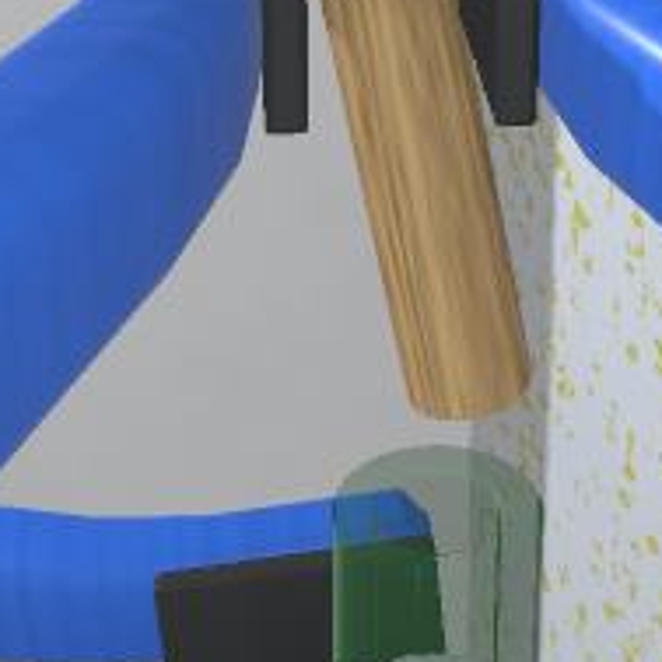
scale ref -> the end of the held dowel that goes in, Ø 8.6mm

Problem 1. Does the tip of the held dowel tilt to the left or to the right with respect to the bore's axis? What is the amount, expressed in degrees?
11.1° right
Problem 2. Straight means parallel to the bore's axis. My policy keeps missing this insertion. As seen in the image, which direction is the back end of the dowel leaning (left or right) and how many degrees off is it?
Left, 11.1 degrees
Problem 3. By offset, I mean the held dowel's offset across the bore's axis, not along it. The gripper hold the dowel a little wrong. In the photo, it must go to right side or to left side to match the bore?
Left side
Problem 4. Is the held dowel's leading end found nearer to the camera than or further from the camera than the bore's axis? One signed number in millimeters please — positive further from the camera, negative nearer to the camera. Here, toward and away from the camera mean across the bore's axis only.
-3
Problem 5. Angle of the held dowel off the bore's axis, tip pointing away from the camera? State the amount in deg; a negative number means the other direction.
1.5
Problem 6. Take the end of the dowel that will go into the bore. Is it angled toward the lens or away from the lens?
Away from the lens
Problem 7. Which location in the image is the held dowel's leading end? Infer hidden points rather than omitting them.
x=469, y=381
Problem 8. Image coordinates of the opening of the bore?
x=438, y=508
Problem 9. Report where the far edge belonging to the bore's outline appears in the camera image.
x=439, y=470
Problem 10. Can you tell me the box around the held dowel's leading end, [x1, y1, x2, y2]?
[407, 344, 532, 421]
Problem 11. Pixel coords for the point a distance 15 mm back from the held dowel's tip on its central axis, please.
x=429, y=187
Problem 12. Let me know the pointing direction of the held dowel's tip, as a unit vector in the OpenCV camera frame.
[0.17, 0.92, 0.34]
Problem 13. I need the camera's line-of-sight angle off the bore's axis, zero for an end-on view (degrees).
53.1
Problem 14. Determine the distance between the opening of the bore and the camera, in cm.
13.5 cm
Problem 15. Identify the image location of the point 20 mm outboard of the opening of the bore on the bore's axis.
x=443, y=260
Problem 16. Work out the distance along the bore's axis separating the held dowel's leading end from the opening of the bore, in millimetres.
13
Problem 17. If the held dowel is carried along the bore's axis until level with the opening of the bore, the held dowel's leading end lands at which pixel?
x=465, y=536
